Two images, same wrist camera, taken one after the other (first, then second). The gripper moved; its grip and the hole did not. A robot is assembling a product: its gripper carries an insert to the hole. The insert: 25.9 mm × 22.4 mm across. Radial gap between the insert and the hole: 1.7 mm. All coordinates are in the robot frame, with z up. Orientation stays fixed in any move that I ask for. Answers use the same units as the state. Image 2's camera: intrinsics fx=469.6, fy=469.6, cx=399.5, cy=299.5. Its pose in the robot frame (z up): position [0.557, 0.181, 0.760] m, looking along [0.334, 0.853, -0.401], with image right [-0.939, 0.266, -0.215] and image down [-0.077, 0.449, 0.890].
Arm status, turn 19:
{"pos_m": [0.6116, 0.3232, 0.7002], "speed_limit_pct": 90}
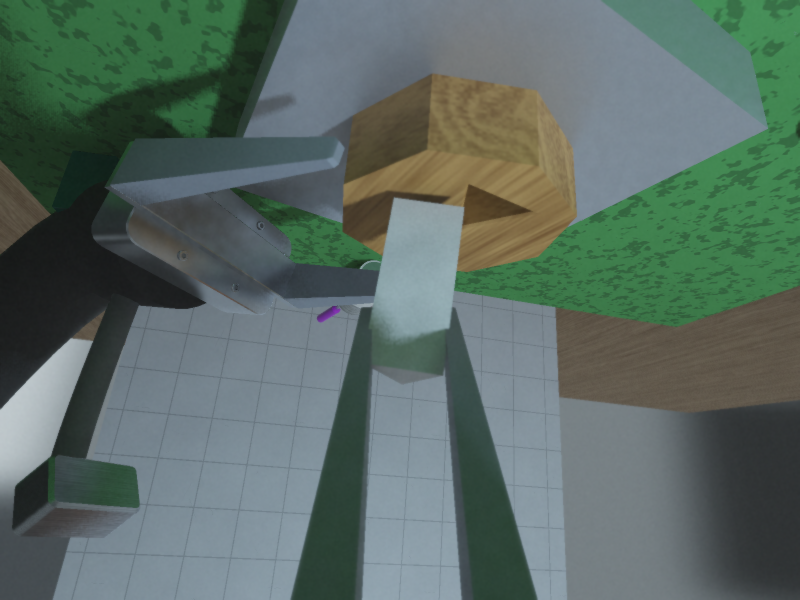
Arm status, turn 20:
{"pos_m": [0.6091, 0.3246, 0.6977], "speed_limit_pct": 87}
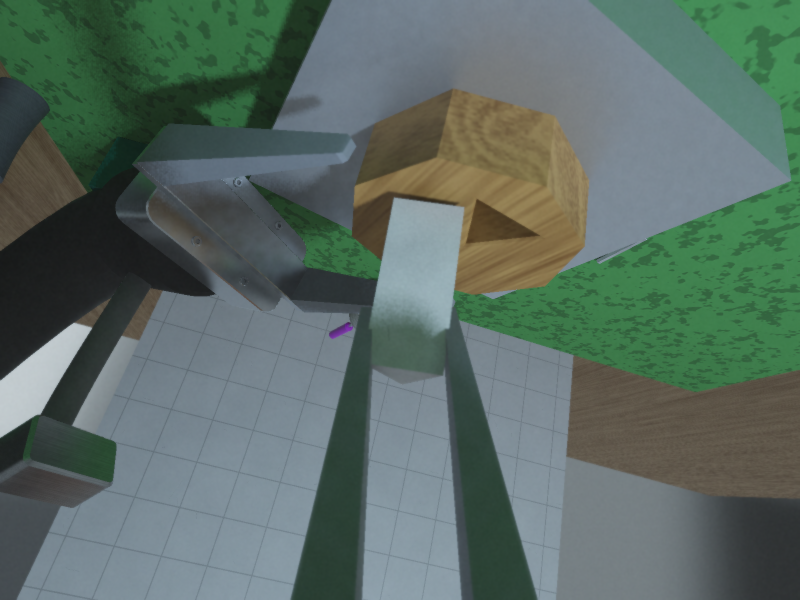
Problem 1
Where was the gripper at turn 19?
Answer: [0.6116, 0.3232, 0.7002]
